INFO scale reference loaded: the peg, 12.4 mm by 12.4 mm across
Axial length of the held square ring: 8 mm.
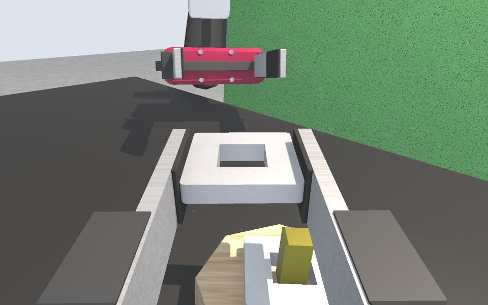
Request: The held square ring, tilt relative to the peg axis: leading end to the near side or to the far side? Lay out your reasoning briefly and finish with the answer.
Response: If it were straight, the held square ring would be seen about 62° from end-on
It's seen about 59° from end-on
Its top leans 62 - 59 = 3° to the near side, so its leading end points to the far side
Answer: Far side
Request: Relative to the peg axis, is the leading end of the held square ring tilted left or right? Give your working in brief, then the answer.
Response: Leading end at (242, 172)
10 mm back along its center line: (242, 151)
If it were straight, that would be at (243, 150)
The difference has a component of 1.5 px left
At about 2.42 px/mm, that's 1.5 / 2.42 = 0.6 mm
Its top leans asin(0.6 / 10) = 3° that way, so its leading end points right
Answer: Right
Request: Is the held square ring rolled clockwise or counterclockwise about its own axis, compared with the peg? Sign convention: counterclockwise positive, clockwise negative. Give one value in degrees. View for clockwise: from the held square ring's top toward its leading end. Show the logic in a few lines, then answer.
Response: Across its leading end, its midline runs from (189, 172) to (294, 172)
Matched to the peg, that would run from (189, 172) to (294, 172)
So it's rolled about 0°
Answer: 0
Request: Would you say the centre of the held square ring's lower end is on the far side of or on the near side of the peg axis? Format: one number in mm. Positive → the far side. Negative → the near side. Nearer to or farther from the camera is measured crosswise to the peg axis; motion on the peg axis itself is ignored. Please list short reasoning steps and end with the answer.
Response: Leading end at (242, 172), peg at (297, 236)
Gap along the axis ≈ 27.8 mm
Pushed straight on, it lands at (238, 225)
Its miss has a component of 2.0 px to the far side
Scale that way ≈ 1.38 px/mm
Offset = 2.0 / 1.38 = 1.4 mm
Answer: 1.4
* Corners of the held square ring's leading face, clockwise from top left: (195, 148), (288, 148), (303, 203), (180, 204)
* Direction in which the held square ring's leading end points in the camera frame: [0.00, 0.89, 0.46]
